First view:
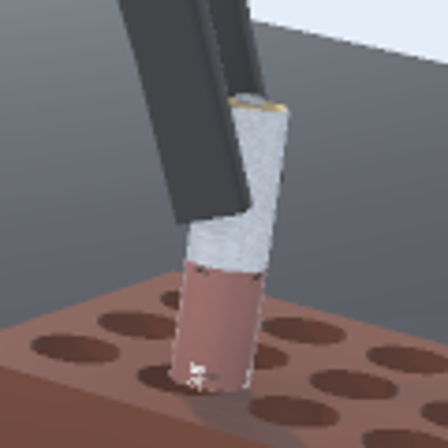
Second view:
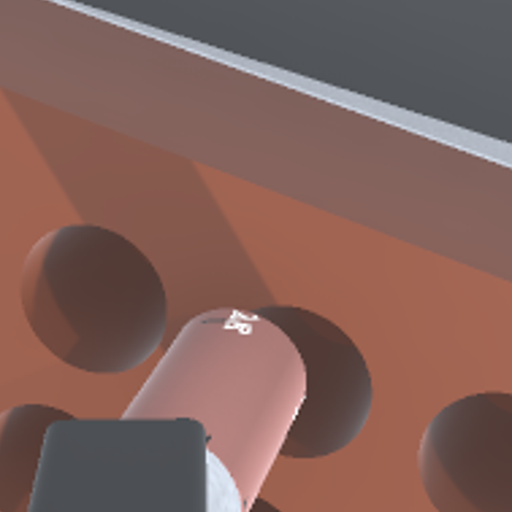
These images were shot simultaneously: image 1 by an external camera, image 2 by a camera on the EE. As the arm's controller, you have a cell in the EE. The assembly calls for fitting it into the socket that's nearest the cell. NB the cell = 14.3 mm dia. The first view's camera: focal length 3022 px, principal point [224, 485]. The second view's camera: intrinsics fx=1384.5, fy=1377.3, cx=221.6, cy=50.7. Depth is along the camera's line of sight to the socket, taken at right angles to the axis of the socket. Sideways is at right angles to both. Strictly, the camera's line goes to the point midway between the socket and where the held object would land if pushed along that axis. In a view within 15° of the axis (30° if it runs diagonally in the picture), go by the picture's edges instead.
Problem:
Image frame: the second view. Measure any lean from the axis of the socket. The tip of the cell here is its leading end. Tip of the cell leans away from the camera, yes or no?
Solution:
No
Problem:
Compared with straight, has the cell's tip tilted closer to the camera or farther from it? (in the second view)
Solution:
Closer to the camera.
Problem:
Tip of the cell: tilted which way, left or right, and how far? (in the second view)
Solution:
3° to the left
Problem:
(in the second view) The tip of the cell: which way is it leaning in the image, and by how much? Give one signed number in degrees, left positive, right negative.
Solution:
3°
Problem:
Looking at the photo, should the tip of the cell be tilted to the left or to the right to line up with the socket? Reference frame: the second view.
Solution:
To the right.
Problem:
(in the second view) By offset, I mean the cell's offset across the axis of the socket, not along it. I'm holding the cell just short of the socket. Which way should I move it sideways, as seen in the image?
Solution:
Right.
